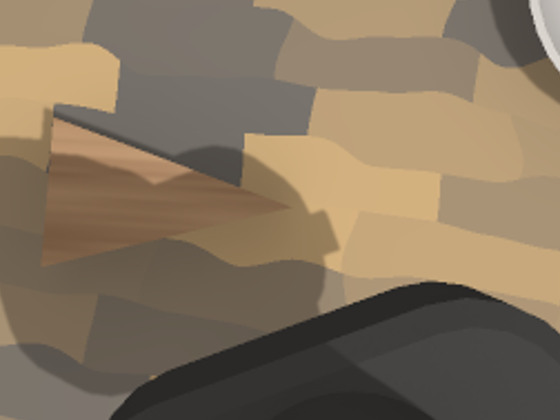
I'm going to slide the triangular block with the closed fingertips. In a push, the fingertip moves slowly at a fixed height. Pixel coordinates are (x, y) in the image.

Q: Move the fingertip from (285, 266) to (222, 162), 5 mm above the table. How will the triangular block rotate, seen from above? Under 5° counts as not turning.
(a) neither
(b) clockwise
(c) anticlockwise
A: c
